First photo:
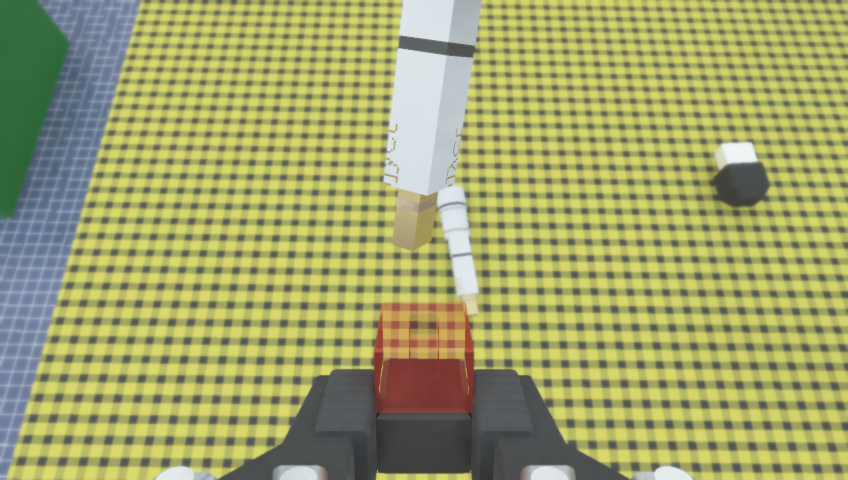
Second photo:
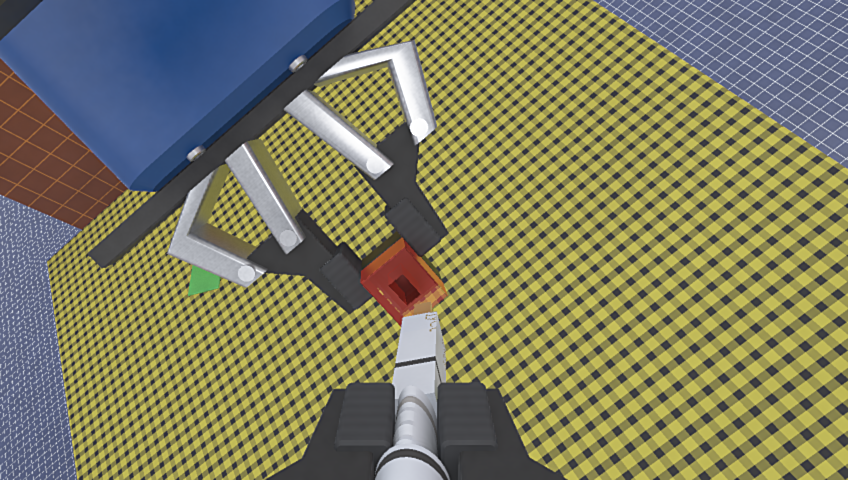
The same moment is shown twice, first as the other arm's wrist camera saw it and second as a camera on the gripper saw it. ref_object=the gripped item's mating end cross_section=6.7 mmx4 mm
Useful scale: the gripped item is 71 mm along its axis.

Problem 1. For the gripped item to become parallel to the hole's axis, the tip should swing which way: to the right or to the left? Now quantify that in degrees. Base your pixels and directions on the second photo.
8 degrees left

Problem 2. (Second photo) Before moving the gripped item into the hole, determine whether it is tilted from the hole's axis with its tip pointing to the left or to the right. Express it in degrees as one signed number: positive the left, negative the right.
-8

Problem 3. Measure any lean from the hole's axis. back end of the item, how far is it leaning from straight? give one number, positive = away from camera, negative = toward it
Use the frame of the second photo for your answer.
+2°

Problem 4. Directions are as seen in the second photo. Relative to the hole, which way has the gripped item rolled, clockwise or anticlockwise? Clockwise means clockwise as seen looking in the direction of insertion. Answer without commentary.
Clockwise

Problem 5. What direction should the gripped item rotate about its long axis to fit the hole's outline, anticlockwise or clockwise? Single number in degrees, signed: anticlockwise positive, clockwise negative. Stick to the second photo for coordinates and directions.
+27

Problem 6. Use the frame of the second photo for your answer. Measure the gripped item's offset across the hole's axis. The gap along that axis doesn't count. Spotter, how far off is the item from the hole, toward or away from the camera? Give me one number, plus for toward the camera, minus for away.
-3.0 mm

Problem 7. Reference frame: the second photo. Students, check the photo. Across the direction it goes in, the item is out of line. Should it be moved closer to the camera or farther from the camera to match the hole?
Closer

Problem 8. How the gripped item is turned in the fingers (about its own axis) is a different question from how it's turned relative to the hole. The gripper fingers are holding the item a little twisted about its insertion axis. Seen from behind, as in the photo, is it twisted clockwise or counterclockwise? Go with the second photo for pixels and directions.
Counterclockwise

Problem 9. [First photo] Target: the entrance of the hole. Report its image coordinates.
(424, 323)

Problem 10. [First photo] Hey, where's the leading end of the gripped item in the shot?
(411, 243)

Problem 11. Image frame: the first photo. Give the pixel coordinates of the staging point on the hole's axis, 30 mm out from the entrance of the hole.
(424, 144)

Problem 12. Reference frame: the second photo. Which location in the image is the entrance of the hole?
(404, 290)

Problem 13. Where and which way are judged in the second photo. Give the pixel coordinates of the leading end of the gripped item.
(425, 314)

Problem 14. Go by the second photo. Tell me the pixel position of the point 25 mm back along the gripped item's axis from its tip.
(422, 367)

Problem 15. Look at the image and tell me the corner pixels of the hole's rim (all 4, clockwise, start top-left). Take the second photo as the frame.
(388, 285), (402, 273), (420, 294), (406, 305)

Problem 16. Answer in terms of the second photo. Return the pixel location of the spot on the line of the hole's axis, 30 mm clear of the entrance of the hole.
(412, 336)

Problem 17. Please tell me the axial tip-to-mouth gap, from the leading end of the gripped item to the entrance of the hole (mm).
12.7

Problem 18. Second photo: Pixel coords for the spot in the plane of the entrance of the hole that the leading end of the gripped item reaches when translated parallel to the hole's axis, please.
(421, 297)

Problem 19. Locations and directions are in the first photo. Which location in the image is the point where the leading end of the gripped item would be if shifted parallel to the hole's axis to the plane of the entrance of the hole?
(412, 311)
